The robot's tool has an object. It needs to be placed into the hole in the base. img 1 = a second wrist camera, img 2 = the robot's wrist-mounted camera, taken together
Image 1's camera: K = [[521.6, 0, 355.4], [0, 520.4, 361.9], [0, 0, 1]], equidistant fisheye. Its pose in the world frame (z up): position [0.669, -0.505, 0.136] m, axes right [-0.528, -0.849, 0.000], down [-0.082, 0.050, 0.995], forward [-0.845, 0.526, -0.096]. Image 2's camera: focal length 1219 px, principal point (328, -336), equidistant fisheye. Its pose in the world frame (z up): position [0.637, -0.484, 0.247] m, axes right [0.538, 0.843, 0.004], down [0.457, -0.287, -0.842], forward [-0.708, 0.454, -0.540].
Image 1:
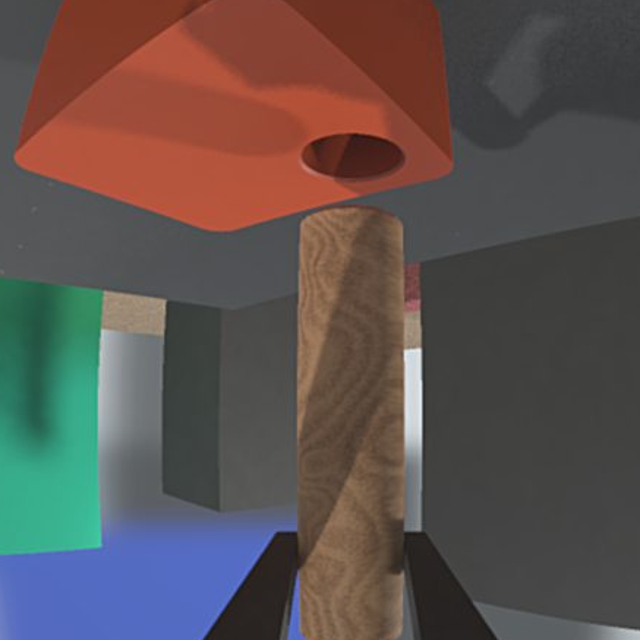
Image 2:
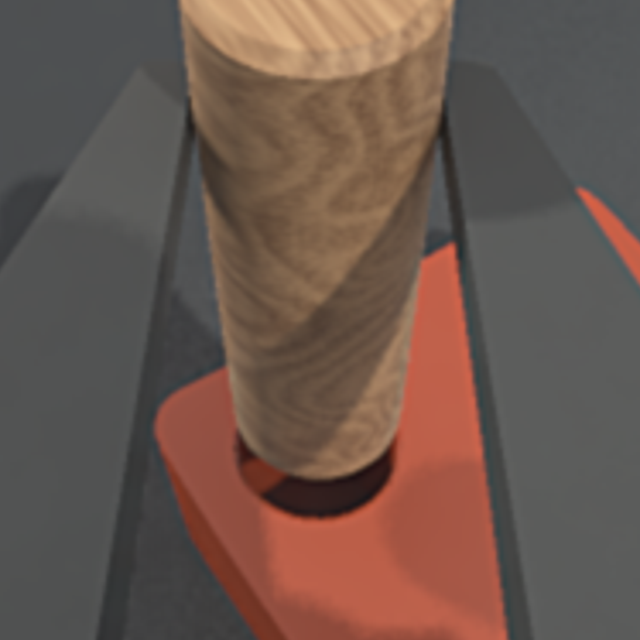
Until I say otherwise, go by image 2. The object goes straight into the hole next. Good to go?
Yes. It's lined up and straight, so guide it straight in.
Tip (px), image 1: (351, 220)
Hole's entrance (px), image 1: (351, 159)
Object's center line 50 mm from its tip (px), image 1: (350, 471)
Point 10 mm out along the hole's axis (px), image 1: (351, 202)
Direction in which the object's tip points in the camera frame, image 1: [0.00, -1.00, 0.09]
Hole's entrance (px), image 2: (318, 446)
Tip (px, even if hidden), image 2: (317, 408)
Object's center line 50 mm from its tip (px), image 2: (317, 206)
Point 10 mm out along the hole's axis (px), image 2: (318, 420)
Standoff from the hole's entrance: 14.0 mm
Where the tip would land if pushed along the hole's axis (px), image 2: (318, 445)
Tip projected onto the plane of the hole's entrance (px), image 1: (351, 160)
